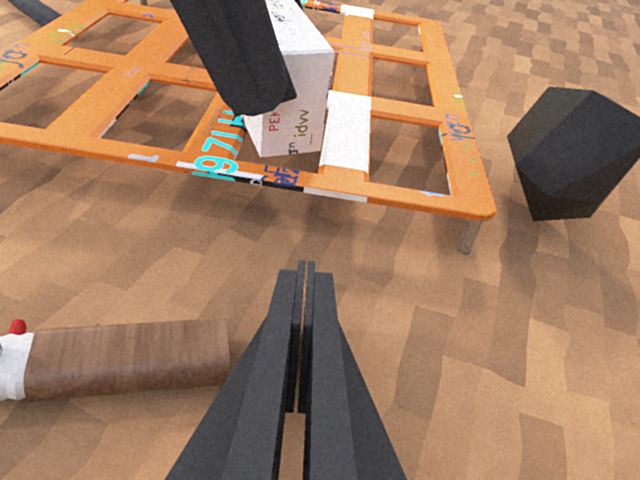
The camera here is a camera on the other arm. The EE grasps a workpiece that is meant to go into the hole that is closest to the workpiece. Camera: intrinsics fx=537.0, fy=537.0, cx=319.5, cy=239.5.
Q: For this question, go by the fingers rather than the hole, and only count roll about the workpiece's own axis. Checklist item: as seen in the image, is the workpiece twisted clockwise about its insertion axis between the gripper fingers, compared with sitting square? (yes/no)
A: No
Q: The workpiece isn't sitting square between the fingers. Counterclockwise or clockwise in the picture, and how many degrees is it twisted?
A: Counterclockwise, 26°
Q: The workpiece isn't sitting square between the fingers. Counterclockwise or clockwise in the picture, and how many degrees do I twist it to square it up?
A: Clockwise, 26°
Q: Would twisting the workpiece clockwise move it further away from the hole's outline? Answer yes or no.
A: No
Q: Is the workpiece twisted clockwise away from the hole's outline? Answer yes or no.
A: No
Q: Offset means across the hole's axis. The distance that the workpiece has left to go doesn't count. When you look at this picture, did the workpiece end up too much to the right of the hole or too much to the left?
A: left
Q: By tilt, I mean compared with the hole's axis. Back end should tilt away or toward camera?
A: away
